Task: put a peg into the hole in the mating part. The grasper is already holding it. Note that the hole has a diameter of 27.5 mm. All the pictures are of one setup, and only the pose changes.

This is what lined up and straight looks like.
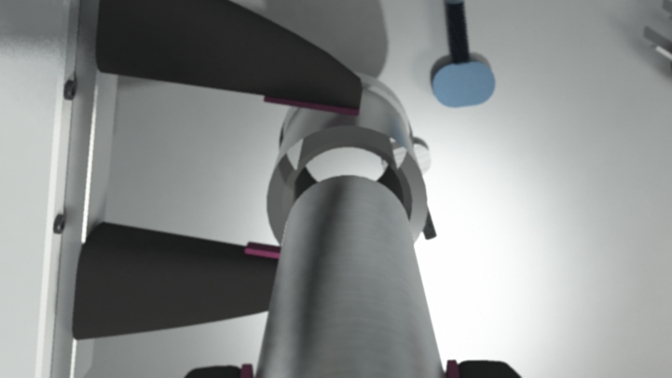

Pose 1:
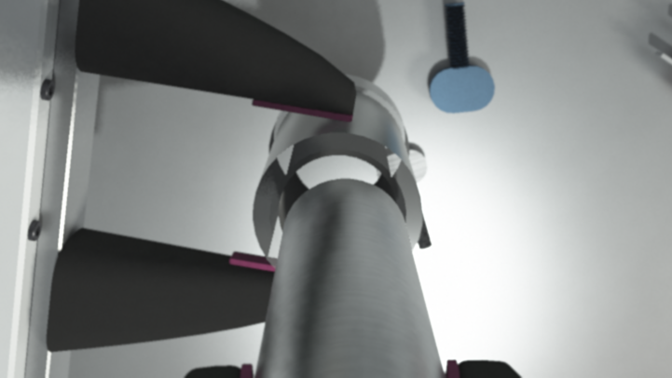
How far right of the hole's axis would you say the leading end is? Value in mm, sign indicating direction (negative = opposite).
2
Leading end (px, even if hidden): [344, 235]
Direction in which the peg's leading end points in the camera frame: [-0.04, -0.20, 0.98]

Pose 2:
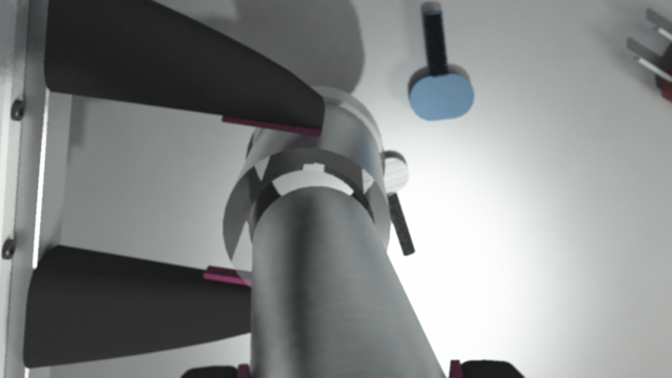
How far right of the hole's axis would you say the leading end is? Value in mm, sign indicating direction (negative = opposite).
2
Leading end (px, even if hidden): [314, 243]
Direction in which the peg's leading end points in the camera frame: [-0.14, -0.17, 0.98]

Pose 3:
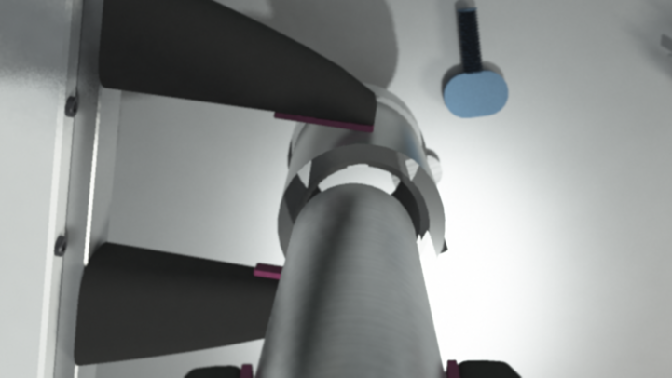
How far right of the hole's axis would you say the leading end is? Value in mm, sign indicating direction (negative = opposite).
-2
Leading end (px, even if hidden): [353, 240]
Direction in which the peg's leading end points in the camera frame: [-0.02, -0.18, 0.98]

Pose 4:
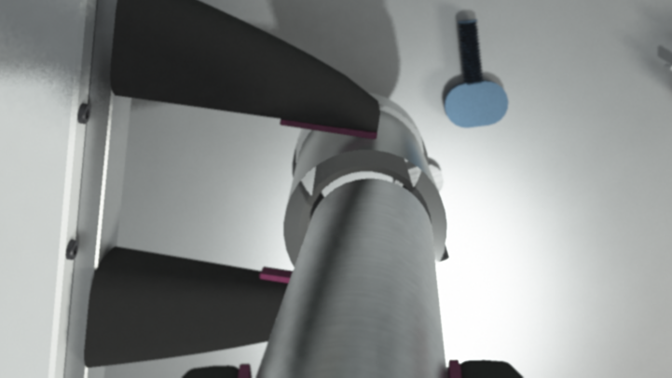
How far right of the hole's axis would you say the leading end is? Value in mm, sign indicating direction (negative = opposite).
1
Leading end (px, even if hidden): [370, 235]
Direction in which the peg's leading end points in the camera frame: [0.03, -0.20, 0.98]

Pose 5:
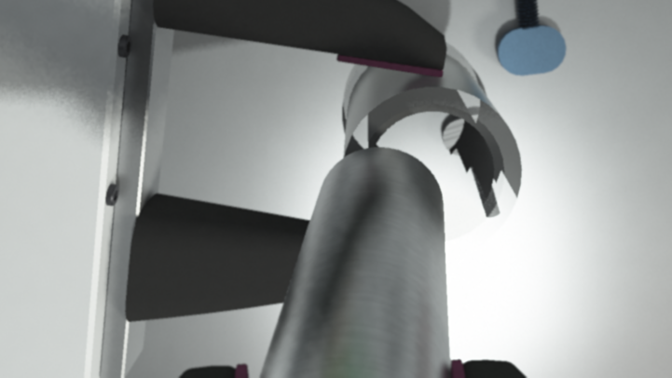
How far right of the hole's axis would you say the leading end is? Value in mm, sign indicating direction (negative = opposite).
-12
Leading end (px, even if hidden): [381, 202]
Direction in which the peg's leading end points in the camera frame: [0.06, -0.31, 0.95]

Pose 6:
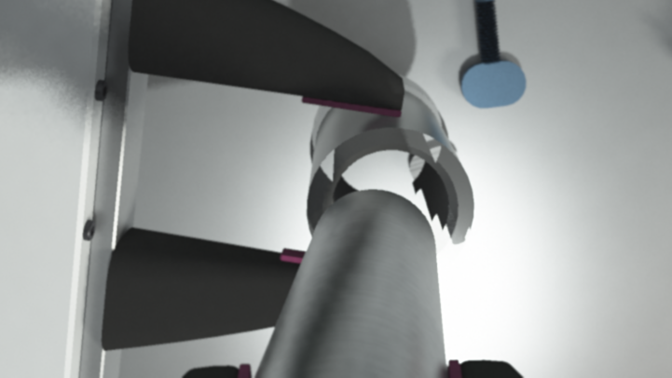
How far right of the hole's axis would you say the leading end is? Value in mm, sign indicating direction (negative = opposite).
-5
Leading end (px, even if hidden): [374, 246]
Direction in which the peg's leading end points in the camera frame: [0.04, -0.16, 0.99]

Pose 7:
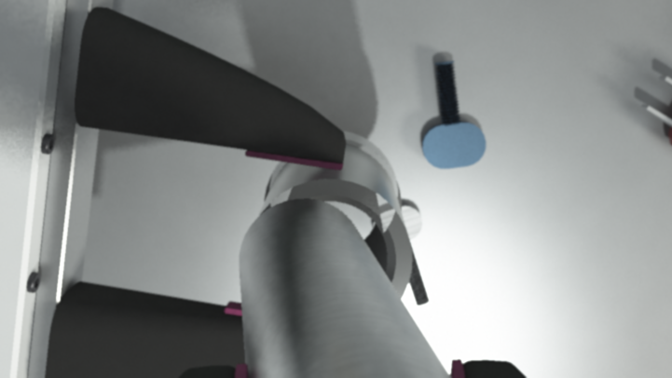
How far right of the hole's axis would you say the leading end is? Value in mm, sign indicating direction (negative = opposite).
-6
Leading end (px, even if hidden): [301, 257]
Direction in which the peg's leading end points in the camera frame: [-0.18, -0.13, 0.98]
